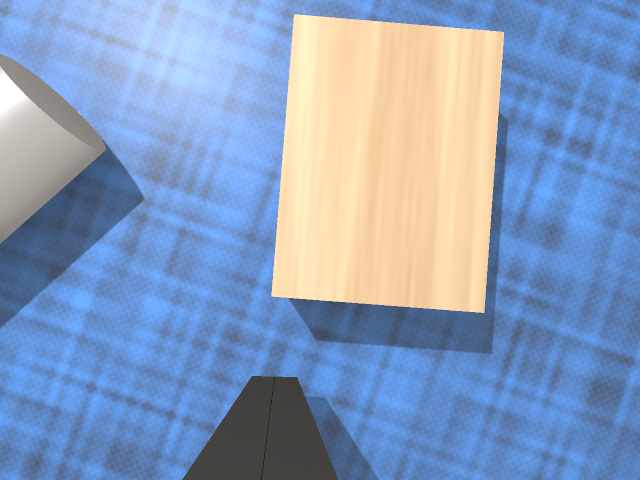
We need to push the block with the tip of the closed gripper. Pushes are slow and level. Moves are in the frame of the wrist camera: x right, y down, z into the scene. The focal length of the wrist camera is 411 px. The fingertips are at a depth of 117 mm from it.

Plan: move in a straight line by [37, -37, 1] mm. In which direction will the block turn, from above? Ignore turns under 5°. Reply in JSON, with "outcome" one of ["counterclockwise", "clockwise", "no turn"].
{"outcome": "counterclockwise"}

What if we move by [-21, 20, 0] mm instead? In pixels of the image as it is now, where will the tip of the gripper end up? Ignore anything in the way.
[201, 457]

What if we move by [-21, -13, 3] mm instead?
[206, 342]

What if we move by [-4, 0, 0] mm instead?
[261, 389]

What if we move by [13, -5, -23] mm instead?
[321, 405]

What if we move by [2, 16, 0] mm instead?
[283, 444]
